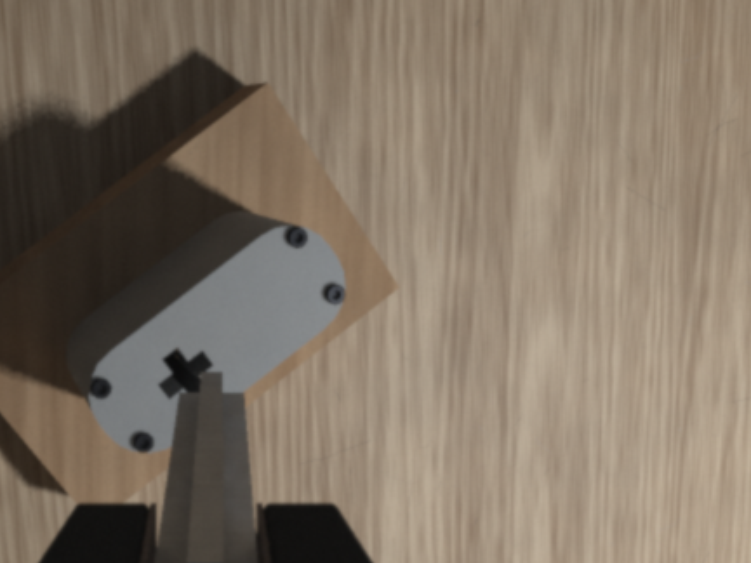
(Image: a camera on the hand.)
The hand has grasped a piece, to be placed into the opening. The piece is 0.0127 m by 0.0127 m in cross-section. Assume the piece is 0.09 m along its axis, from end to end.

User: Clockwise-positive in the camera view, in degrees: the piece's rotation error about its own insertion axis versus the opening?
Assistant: 36°
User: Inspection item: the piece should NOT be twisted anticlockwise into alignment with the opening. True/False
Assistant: False
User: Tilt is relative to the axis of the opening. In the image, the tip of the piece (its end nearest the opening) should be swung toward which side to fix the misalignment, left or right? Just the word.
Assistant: left
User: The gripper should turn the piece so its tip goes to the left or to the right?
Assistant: So the tip goes to the left.
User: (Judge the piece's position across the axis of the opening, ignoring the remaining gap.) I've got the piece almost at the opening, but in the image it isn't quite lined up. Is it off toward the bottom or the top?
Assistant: top
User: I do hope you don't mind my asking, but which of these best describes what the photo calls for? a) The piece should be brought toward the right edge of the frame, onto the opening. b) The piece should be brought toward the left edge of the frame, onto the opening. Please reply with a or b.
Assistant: a
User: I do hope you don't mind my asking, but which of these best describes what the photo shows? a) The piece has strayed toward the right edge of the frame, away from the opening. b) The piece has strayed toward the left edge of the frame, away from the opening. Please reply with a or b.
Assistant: b
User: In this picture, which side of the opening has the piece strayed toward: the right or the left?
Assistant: It has strayed toward the left.
